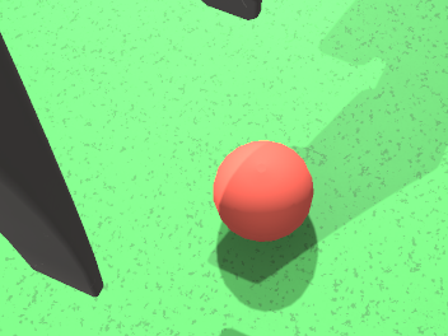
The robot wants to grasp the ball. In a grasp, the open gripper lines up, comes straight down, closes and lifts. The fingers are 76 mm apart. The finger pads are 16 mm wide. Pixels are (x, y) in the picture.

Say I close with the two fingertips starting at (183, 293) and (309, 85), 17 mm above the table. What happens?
It's held firmly, and lifts cleanly.
